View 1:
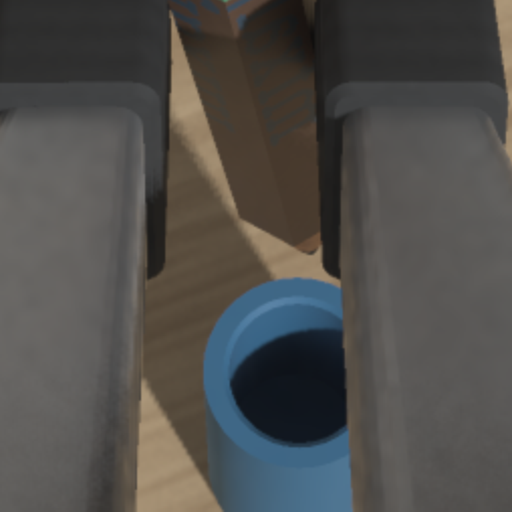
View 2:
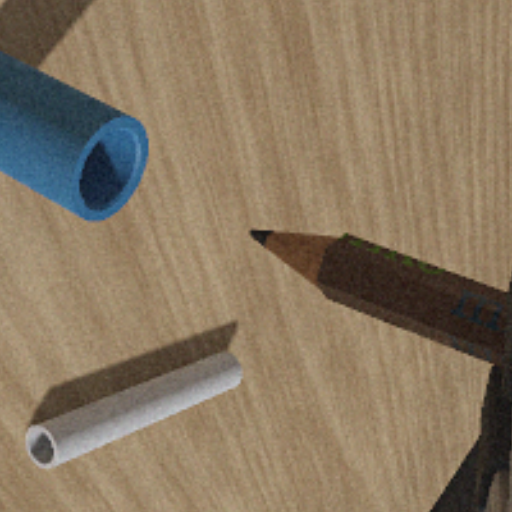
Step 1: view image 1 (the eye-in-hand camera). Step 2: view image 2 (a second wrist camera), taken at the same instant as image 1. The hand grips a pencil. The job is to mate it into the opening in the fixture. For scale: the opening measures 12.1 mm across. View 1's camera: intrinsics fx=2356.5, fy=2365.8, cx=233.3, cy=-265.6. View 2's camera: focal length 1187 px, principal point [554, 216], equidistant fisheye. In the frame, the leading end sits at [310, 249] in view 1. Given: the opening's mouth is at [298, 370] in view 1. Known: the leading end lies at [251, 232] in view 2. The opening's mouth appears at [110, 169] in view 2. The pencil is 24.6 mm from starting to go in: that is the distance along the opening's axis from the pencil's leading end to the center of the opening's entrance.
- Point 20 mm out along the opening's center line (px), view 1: [303, 299]
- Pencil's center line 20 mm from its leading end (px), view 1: [286, 158]
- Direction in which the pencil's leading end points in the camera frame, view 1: [0.11, 0.51, 0.85]
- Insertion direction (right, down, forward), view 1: [0.00, 0.51, 0.86]
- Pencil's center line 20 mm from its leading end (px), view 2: [371, 279]
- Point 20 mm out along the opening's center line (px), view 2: [214, 224]
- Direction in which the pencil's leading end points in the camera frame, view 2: [-0.90, -0.30, 0.33]
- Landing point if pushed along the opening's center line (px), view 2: [122, 165]
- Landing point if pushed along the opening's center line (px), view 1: [303, 341]
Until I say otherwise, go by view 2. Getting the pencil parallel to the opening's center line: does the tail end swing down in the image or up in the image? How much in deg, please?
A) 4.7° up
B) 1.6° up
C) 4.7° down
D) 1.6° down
C
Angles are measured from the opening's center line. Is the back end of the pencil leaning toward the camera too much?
Yes
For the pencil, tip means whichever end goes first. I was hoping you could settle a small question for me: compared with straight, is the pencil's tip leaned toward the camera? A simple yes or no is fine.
No
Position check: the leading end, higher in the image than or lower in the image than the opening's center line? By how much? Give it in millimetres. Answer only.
Higher, 1.3 mm
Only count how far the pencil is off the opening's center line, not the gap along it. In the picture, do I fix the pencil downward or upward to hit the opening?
Fix it downward in the picture.
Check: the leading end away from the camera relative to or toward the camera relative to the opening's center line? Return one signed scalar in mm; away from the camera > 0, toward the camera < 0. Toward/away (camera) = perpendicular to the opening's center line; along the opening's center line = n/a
2.2
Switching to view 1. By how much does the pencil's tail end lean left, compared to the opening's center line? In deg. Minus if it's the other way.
6.2
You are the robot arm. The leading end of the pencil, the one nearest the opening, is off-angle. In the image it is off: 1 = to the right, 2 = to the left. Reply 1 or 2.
1
